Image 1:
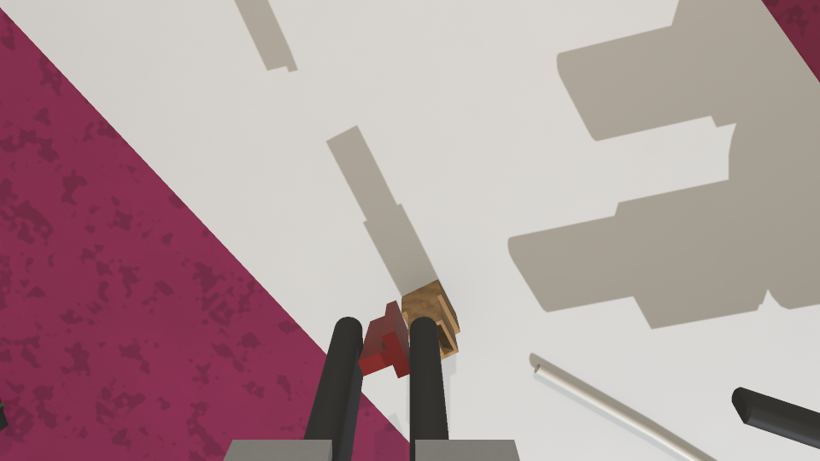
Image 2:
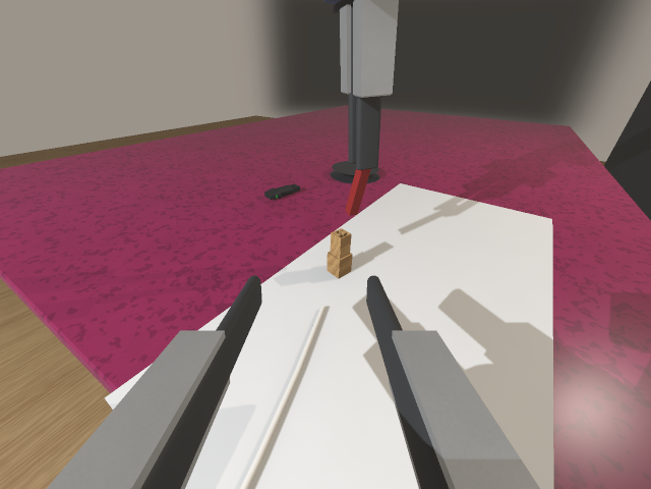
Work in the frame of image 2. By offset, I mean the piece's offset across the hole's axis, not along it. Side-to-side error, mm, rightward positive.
7.3 mm
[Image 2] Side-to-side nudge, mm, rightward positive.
-7.3 mm
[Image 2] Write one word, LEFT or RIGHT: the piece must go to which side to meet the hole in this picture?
LEFT
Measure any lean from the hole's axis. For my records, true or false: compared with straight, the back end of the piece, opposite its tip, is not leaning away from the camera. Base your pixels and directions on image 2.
False
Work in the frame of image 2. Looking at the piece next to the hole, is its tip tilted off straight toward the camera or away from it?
Its tip is tilted off toward the camera.
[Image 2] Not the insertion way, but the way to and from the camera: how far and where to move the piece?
20.9 mm closer to the camera
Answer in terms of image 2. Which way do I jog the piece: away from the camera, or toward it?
toward
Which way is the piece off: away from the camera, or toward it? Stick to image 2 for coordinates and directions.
away
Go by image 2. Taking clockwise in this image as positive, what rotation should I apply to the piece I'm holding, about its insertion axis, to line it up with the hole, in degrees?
-5°
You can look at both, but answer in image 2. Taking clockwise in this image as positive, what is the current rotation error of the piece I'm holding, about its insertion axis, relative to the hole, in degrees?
+5°
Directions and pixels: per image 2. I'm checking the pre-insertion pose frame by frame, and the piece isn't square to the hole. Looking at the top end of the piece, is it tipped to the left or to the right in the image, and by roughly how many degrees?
To the right, about 11°
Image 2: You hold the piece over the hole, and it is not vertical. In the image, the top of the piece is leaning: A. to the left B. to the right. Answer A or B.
B
